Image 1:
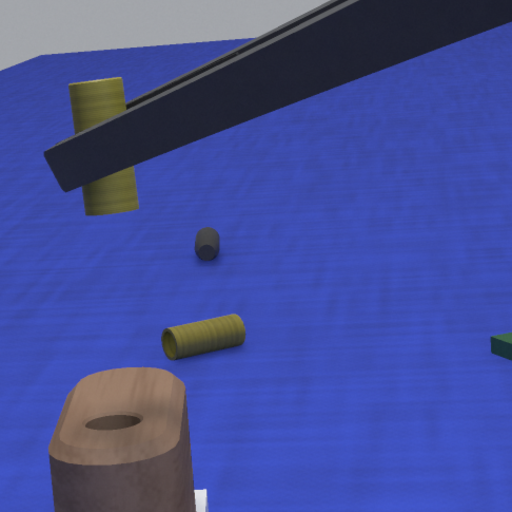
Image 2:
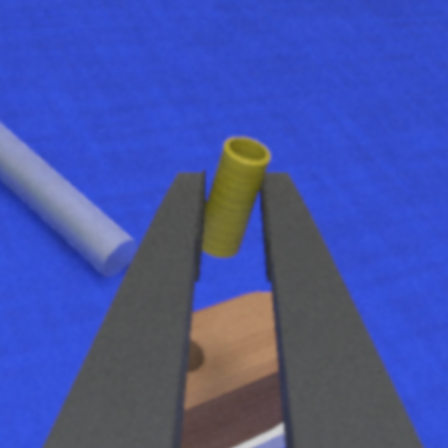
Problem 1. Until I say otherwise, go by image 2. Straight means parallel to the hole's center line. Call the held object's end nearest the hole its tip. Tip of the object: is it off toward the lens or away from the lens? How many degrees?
Toward the lens, 5°
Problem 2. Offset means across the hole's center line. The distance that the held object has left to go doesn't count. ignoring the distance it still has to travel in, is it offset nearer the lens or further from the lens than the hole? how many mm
nearer the lens, 4 mm
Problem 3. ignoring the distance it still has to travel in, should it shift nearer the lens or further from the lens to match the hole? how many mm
further from the lens, 4 mm
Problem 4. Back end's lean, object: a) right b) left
a
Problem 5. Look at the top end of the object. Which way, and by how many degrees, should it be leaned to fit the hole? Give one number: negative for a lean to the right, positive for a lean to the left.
+2°
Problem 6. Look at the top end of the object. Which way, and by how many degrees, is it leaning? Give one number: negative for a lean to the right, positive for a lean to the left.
-2°
